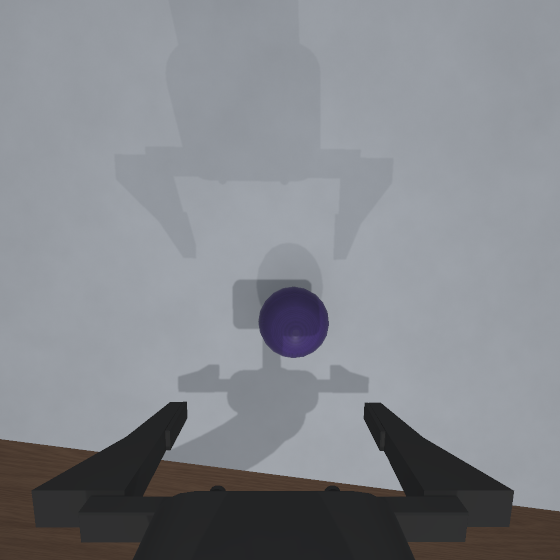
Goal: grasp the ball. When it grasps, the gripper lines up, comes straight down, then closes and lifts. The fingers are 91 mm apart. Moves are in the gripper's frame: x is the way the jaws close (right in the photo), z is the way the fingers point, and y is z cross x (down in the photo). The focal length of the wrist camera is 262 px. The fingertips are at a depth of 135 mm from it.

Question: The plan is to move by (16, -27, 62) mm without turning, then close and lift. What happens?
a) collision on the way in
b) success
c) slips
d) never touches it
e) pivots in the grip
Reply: b
